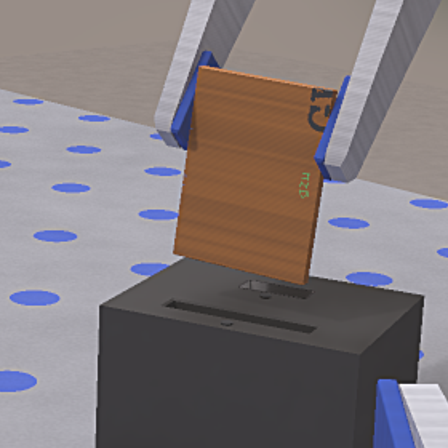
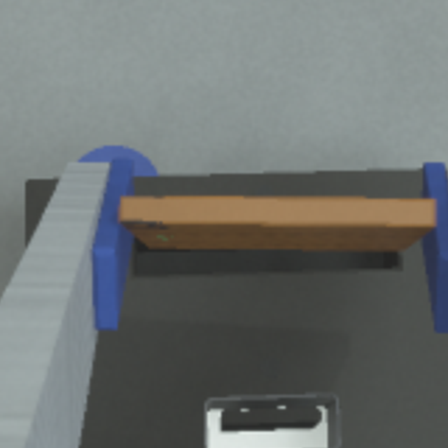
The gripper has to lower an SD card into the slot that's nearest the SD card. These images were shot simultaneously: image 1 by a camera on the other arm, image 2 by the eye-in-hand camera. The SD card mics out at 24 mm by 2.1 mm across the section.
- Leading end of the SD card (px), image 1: (239, 268)
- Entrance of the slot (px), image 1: (239, 315)
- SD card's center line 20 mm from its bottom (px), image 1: (256, 150)
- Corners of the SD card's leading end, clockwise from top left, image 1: (172, 254), (178, 252), (307, 284), (302, 285)
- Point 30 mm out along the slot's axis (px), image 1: (249, 139)
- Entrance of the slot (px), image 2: (266, 249)
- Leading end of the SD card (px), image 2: (277, 238)
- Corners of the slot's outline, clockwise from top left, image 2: (133, 231), (396, 223), (399, 267), (133, 275)
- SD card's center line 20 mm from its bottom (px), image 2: (277, 222)
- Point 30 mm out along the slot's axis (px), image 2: (282, 186)
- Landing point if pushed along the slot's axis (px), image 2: (273, 252)
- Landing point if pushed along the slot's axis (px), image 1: (236, 314)

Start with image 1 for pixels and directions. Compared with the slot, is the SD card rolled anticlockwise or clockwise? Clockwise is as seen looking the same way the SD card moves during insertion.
Clockwise

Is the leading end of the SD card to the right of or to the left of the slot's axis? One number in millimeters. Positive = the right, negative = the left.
0

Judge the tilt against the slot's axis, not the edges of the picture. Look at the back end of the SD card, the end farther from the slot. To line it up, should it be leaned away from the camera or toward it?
Toward it

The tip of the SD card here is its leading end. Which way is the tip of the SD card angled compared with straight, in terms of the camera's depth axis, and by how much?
Toward the camera, 5°

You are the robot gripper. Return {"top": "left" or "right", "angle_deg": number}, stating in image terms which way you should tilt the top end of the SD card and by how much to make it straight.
{"top": "left", "angle_deg": 5}

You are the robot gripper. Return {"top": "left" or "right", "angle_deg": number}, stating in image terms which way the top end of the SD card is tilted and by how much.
{"top": "right", "angle_deg": 5}

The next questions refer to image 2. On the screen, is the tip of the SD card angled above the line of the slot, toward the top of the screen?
Yes

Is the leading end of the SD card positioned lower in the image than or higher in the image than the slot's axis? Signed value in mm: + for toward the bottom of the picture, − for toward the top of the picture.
0

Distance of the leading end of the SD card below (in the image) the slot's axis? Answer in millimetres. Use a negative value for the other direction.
0
